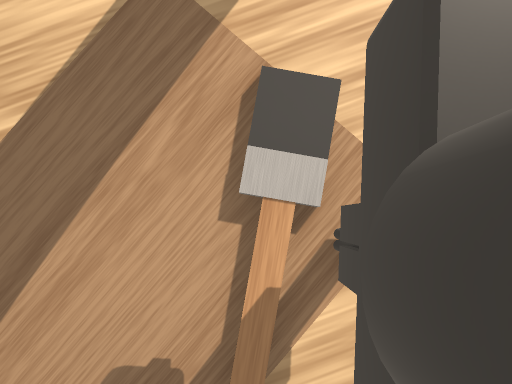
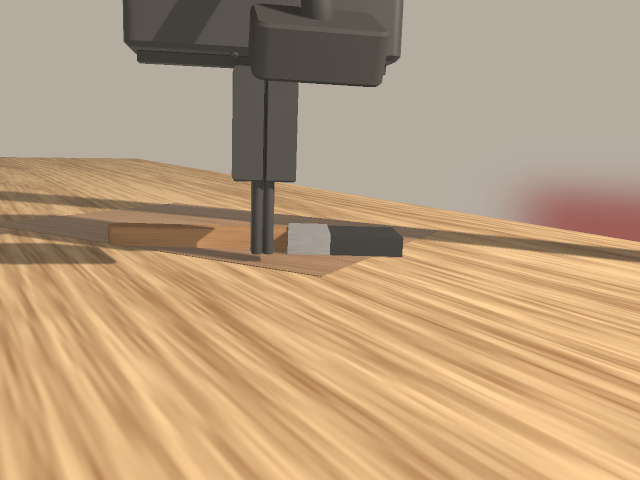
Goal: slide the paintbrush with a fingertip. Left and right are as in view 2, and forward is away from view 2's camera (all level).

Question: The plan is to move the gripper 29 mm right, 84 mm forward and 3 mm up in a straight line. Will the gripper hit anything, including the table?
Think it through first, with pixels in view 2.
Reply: Path of the gripper's tip: [261, 251] to [314, 226]
Height above the table: 5 mm to 8 mm
After 24 mm, a finger hits the paintbrush at [288, 233].
Answer: Yes
